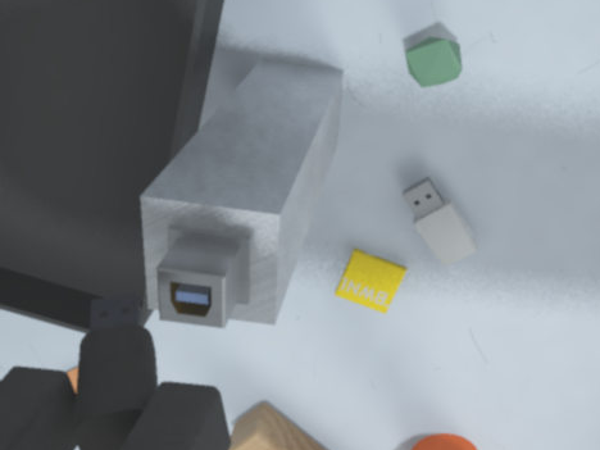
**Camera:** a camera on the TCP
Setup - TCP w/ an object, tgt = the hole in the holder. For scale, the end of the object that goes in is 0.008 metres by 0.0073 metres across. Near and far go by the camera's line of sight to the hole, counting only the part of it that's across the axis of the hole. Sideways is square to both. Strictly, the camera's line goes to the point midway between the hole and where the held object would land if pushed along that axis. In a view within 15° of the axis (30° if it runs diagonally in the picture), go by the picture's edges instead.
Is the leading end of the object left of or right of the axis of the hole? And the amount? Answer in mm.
left, 10.3 mm
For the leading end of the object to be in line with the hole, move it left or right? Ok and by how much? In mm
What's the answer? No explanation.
right, 10.3 mm
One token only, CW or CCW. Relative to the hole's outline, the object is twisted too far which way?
CCW
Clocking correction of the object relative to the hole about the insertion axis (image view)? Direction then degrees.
CW 7 deg
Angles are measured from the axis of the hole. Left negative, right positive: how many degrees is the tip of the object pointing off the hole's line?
-18°
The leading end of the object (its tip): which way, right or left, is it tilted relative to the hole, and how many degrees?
Left, 18°
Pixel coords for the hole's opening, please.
(190, 300)
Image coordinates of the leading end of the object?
(118, 311)
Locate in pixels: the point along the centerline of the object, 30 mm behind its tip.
(118, 416)
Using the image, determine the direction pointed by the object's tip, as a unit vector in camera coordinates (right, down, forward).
[-0.33, -0.51, 0.79]
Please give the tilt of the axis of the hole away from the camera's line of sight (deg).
37°
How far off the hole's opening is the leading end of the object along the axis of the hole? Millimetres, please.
8.4 mm
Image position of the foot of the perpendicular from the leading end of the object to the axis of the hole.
(177, 323)
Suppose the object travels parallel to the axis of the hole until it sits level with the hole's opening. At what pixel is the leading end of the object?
(134, 288)
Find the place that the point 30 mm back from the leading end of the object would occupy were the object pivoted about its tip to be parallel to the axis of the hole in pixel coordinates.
(42, 419)
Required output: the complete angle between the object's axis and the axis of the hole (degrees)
21°
